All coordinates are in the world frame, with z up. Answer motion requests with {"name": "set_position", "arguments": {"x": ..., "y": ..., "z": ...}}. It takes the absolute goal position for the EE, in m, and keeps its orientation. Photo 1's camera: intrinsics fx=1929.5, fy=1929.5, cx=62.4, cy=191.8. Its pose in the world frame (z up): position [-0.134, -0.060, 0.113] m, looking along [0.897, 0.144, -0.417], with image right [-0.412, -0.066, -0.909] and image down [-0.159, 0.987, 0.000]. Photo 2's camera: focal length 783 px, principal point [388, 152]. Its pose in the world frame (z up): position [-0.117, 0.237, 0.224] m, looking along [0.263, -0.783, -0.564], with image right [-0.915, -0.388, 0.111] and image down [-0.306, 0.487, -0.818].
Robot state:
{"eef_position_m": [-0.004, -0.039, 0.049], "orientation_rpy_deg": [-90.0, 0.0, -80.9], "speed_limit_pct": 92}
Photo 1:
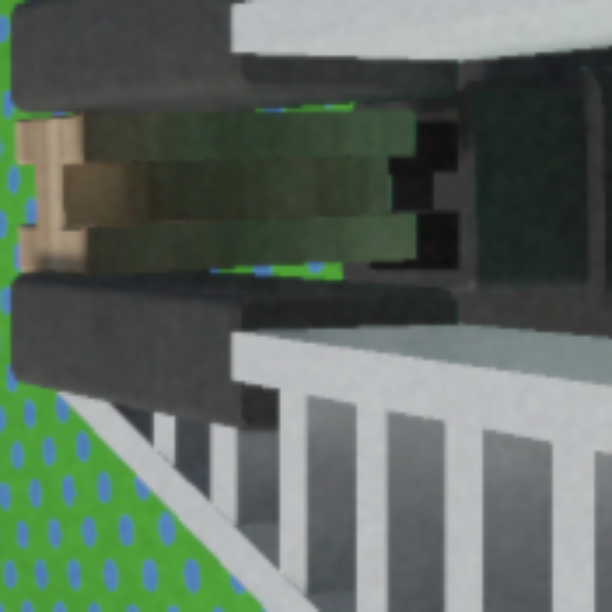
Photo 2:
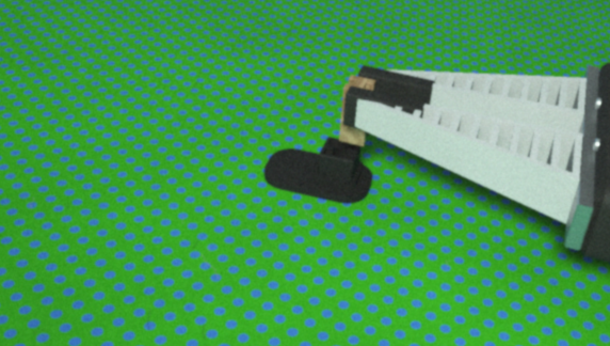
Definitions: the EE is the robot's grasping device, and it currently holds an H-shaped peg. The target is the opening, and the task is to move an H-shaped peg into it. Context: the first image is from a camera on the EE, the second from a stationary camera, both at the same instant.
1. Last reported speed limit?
92%
